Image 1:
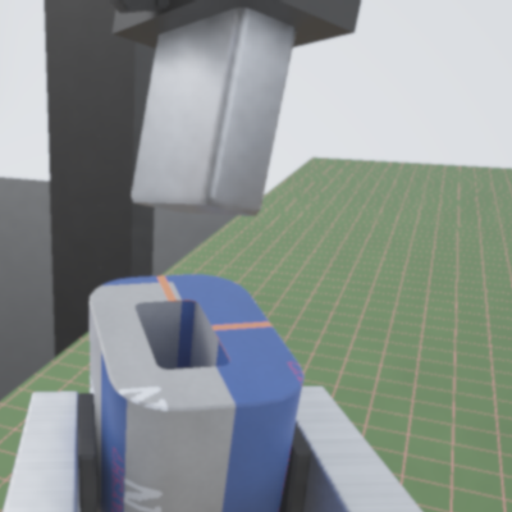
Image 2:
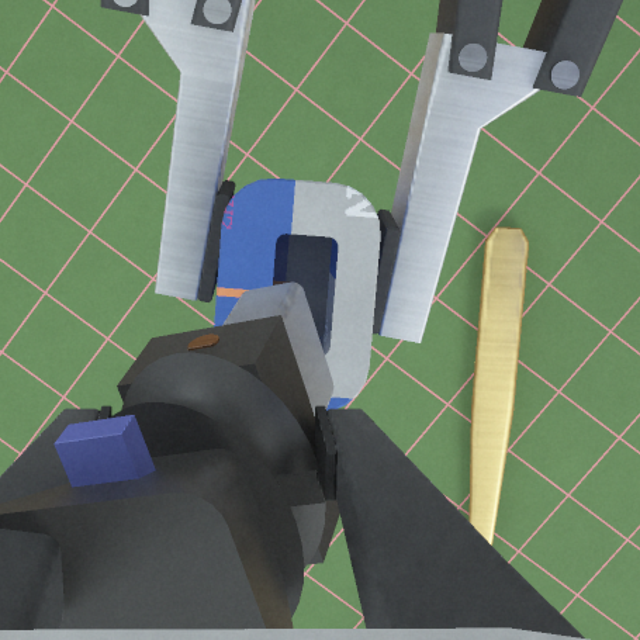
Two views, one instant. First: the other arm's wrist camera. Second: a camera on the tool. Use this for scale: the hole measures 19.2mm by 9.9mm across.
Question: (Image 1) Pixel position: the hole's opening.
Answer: (179, 331)
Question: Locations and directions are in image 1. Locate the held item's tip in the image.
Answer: (191, 208)
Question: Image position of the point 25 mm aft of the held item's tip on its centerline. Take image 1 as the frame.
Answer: (226, 17)
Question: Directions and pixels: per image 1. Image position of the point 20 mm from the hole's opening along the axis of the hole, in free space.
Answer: (189, 194)
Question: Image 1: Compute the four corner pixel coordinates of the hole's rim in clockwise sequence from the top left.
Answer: (133, 303), (196, 299), (233, 365), (158, 370)
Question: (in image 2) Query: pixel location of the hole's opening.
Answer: (303, 295)
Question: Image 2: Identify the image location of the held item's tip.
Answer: (289, 340)
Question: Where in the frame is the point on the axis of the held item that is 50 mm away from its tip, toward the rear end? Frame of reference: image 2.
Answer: (184, 547)
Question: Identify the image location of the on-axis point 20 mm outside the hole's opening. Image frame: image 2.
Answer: (305, 307)
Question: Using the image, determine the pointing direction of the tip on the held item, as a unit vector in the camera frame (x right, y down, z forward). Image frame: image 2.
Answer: [0.27, -0.42, 0.87]
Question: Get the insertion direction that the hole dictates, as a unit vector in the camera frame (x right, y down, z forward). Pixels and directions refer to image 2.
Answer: [0.04, -0.08, 1.00]
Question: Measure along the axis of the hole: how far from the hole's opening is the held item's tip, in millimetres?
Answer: 16 mm
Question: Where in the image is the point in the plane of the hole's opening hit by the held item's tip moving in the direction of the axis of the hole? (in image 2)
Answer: (288, 328)
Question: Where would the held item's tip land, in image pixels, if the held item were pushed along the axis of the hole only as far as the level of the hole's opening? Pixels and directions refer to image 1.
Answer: (183, 312)
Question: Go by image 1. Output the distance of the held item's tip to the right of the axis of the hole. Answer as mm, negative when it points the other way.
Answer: 0
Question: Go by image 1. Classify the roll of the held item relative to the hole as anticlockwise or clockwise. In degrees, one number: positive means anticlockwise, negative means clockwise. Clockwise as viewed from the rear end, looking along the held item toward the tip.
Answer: 19
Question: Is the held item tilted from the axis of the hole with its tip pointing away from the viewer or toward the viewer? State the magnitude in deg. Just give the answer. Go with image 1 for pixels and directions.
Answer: Toward, 24 deg
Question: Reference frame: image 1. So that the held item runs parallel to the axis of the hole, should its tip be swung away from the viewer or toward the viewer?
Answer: Away
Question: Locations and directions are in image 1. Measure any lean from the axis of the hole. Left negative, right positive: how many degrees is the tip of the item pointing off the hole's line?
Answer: -6°
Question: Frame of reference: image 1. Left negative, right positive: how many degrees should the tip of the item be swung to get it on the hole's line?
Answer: 6°
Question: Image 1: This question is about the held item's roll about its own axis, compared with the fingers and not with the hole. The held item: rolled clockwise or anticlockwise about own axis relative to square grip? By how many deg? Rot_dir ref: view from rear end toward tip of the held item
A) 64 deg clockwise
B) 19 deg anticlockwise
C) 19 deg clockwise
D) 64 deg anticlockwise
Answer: B
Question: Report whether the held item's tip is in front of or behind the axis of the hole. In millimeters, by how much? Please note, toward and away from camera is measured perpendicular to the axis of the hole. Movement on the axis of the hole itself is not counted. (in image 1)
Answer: Behind, 6 mm
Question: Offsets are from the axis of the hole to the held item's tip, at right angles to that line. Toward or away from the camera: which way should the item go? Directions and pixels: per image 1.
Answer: Toward the camera
